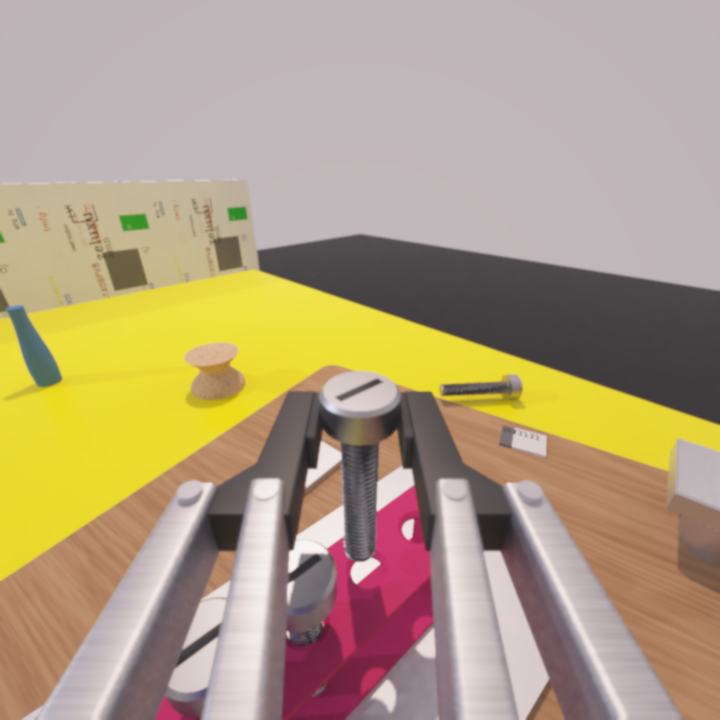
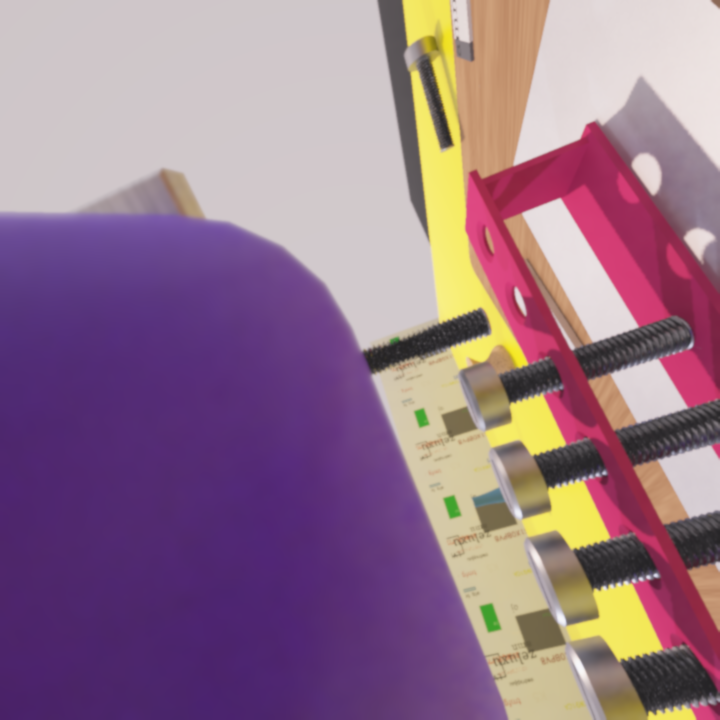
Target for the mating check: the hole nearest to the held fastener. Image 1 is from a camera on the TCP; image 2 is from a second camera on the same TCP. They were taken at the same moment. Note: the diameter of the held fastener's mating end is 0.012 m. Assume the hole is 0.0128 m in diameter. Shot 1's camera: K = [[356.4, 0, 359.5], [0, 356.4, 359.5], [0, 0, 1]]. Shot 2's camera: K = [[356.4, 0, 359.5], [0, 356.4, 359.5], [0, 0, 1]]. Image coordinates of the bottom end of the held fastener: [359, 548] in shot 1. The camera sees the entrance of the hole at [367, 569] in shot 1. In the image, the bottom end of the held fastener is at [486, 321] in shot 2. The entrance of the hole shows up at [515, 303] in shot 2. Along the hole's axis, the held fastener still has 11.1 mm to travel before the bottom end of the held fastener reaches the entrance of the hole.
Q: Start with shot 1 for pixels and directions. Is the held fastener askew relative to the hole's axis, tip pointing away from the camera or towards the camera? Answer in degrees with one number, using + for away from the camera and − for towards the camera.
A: 0
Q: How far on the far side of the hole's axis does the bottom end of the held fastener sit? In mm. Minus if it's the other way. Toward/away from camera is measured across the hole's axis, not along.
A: 1.0
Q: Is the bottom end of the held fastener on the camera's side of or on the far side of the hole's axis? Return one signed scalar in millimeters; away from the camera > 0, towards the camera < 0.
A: 1.0
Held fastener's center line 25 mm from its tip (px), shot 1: [359, 501]
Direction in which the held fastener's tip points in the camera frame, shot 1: [0.00, 0.88, 0.47]
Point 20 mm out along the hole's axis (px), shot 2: [461, 322]
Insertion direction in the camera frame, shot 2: [0.93, -0.33, -0.13]
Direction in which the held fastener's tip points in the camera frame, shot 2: [0.93, -0.33, -0.13]
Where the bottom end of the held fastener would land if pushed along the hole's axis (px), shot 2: [515, 310]
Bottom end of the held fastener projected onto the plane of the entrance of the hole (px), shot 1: [359, 566]
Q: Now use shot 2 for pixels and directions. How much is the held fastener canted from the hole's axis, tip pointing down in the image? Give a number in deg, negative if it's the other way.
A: 0
